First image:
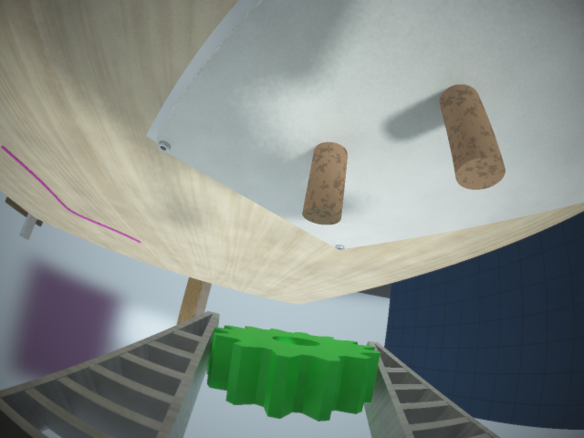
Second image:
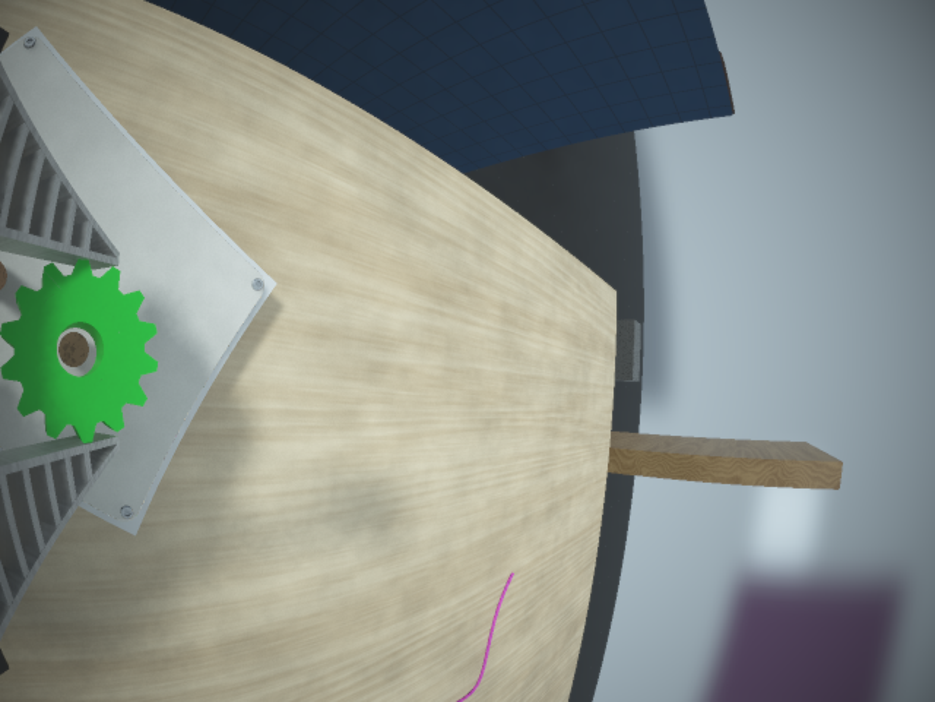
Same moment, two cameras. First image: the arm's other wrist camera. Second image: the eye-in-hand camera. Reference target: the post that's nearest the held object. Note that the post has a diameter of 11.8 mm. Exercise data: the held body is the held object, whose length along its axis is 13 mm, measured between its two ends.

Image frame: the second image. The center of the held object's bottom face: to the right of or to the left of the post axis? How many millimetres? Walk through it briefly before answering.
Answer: Leading end at (75, 352), post at (73, 349)
Gap along the axis ≈ 36.4 mm
Pushed straight on, it lands at (76, 352)
Its miss has a component of 2.4 px right
Scale that way ≈ 2.6 px/mm
Offset = 2.4 / 2.6 = 0.9 mm
Answer: 0.9 mm right
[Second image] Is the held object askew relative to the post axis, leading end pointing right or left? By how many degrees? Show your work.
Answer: Leading end at (75, 352)
10 mm back along its center line: (79, 350)
If it were straight, that would be at (75, 352)
The difference has a component of 4.2 px right
At about 3.63 px/mm, that's 4.2 / 3.63 = 1.2 mm
Its back end leans asin(1.2 / 10) = 7° that way, so its leading end points left
Answer: 7 deg left
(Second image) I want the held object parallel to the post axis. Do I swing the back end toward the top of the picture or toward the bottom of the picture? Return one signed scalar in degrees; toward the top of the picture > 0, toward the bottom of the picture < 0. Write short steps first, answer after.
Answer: Leading end at (75, 352)
10 mm back along its center line: (79, 350)
If it were straight, that would be at (75, 352)
The difference has a component of 2.5 px toward the top of the picture
At about 4.2 px/mm, that's 2.5 / 4.2 = 0.6 mm
Its back end leans asin(0.6 / 10) = 3° that way, so its leading end points toward the bottom of the picture
Answer: -3
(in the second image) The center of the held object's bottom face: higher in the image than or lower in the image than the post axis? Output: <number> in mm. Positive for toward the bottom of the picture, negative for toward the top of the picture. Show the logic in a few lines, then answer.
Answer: Leading end at (75, 352), post at (73, 349)
Gap along the axis ≈ 36.4 mm
Pushed straight on, it lands at (76, 352)
Its miss has a component of 2.7 px toward the bottom of the picture
Scale that way ≈ 3.01 px/mm
Offset = 2.7 / 3.01 = 0.9 mm
Answer: 0.9
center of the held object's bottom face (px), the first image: (296, 340)
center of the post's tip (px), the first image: (321, 216)
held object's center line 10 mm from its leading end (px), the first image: (290, 375)
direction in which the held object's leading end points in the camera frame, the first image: [0.14, -0.94, 0.30]
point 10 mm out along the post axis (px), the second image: (73, 349)
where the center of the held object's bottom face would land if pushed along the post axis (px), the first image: (318, 217)
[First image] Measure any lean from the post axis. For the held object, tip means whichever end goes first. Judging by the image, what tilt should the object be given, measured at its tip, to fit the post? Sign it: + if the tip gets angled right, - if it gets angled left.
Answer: 2°
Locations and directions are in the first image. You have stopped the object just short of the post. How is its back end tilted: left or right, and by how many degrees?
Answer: Right, 2°
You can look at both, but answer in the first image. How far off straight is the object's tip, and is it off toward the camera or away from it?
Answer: 7°, toward the camera
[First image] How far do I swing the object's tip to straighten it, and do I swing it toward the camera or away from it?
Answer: 7°, away from the camera
